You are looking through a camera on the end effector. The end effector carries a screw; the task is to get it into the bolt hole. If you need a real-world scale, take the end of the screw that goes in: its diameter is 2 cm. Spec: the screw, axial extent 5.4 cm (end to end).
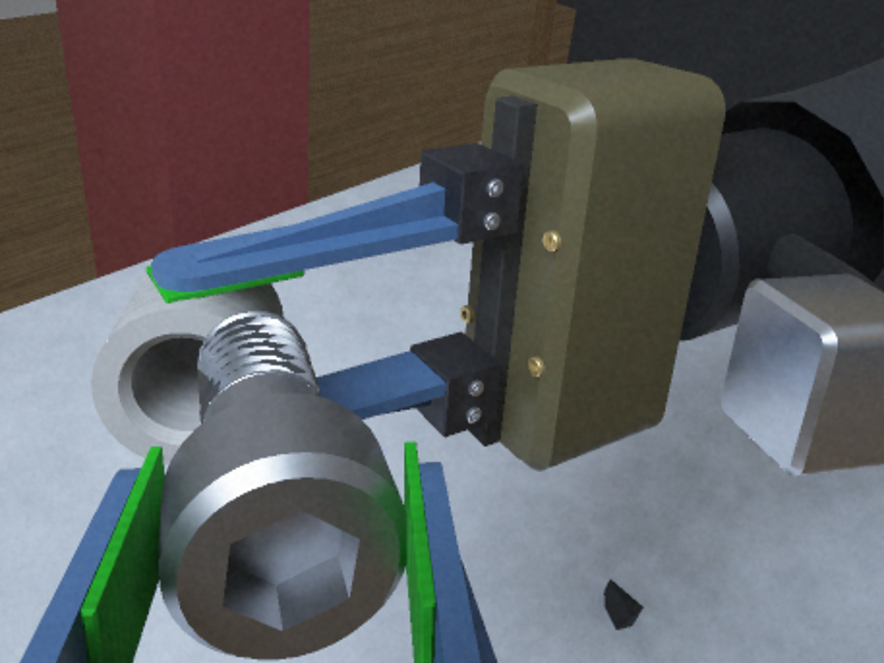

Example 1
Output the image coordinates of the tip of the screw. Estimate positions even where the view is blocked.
(252, 357)
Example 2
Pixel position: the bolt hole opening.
(183, 390)
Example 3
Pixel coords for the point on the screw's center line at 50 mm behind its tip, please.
(287, 548)
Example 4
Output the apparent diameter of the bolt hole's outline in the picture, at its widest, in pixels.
109 px
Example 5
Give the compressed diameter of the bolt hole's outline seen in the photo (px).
93 px
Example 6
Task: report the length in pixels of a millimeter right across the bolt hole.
5.3
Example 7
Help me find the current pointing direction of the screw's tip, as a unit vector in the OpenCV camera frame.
[-0.24, -0.32, 0.91]
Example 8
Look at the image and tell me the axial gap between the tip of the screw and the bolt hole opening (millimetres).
4 mm
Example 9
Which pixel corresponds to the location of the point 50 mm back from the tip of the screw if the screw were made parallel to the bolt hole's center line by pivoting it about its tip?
(212, 552)
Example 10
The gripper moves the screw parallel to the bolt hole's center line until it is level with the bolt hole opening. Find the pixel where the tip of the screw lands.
(254, 345)
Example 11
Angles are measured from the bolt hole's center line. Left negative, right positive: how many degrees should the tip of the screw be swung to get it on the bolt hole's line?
10°
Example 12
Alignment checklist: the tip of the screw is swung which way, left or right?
left
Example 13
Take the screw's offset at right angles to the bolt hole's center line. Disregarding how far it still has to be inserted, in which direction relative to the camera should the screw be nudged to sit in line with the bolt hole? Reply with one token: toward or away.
away
